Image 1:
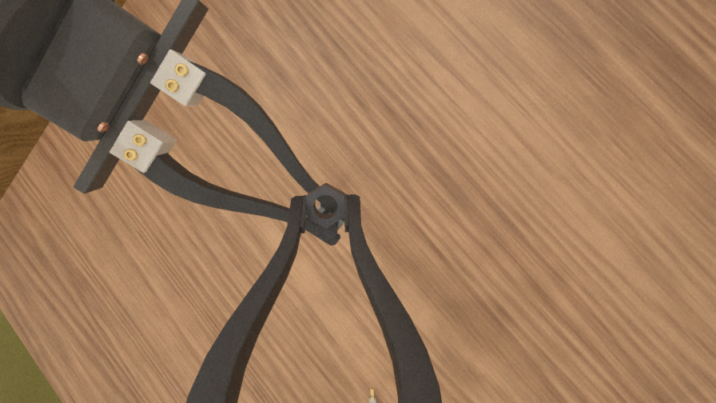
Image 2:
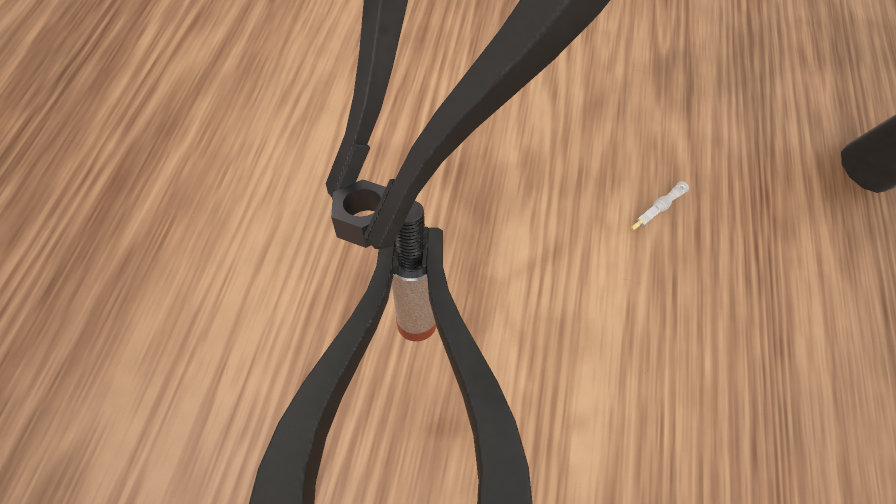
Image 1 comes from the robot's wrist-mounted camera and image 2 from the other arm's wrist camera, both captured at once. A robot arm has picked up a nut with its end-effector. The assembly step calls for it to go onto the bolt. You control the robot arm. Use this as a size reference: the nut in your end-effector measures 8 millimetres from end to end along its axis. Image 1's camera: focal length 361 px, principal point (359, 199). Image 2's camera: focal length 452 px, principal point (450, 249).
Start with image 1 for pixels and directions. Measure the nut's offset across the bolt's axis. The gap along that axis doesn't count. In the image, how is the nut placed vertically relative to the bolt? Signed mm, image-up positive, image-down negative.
+14 mm

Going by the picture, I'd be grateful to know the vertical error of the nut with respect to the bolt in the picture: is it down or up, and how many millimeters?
Up, 14 mm
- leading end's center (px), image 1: (326, 202)
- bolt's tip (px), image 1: (327, 230)
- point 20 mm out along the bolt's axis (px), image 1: (323, 244)
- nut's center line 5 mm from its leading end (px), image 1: (326, 205)
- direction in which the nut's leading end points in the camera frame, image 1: [-0.03, -0.20, 0.98]
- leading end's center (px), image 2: (366, 223)
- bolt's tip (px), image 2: (407, 210)
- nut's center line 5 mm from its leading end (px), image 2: (364, 211)
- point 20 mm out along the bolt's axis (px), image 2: (403, 157)
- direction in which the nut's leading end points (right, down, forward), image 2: [-0.02, 0.63, 0.77]
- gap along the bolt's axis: 0.2 cm
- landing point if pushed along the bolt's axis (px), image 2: (367, 229)
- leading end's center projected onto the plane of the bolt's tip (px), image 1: (327, 201)
